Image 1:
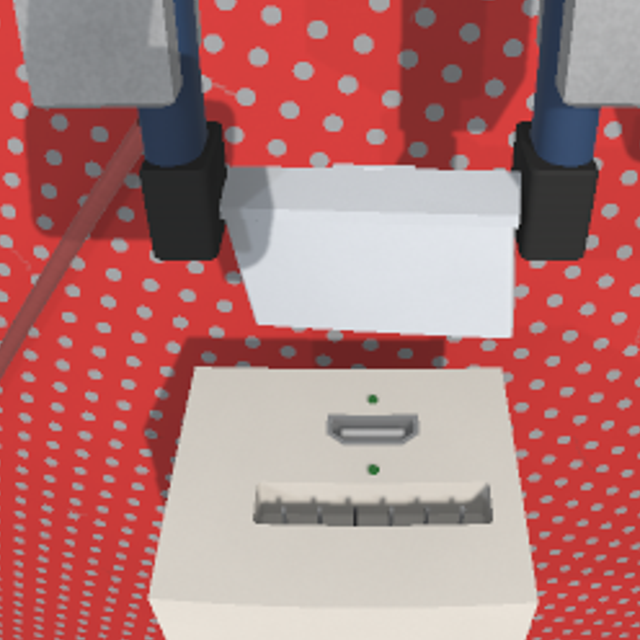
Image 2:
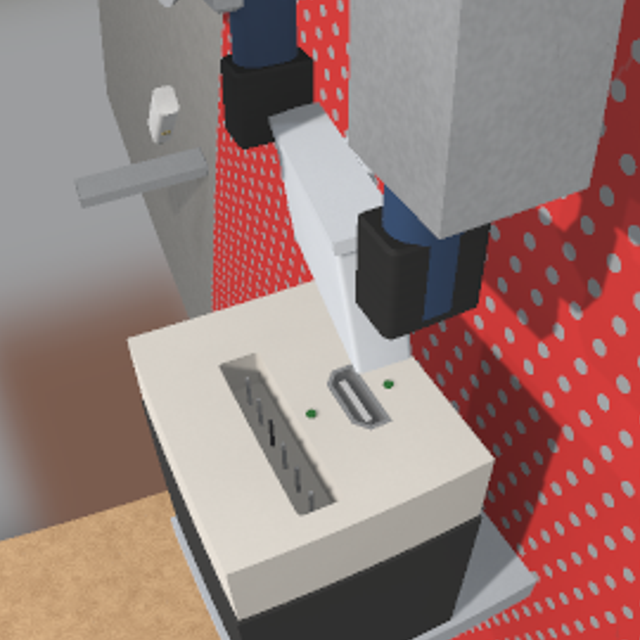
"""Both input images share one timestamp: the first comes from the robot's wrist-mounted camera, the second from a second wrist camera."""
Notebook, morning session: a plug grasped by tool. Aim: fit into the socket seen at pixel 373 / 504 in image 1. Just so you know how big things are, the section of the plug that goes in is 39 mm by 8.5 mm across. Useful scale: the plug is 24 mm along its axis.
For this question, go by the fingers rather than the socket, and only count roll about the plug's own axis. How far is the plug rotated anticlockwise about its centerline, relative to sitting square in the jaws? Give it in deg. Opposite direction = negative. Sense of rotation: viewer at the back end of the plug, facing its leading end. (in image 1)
-10

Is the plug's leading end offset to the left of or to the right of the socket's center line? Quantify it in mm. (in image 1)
Right, 1 mm

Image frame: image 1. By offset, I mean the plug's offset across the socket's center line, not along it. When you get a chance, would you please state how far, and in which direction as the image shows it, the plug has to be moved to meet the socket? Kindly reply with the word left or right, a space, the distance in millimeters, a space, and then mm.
left 1 mm

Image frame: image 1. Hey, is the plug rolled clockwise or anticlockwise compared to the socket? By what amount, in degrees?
Clockwise, 10°

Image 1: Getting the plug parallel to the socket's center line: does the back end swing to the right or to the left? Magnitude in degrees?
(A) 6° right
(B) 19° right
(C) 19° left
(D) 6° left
A

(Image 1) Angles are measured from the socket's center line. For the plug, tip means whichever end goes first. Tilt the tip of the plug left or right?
Left

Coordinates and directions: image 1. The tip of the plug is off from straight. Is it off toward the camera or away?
away

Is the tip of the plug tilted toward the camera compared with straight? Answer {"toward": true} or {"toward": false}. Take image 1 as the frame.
{"toward": false}

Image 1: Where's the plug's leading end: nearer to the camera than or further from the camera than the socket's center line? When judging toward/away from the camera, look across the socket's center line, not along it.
Further
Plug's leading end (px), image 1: [384, 312]
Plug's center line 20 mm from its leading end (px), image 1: [369, 212]
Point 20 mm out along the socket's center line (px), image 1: [373, 427]
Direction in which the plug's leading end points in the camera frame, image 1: [0.11, 0.77, 0.62]
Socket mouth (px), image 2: [276, 427]
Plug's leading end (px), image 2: [346, 289]
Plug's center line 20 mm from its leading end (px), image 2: [328, 184]
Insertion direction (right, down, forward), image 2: [0.01, 0.84, 0.54]
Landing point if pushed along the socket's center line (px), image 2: [345, 408]
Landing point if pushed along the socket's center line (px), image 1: [382, 442]
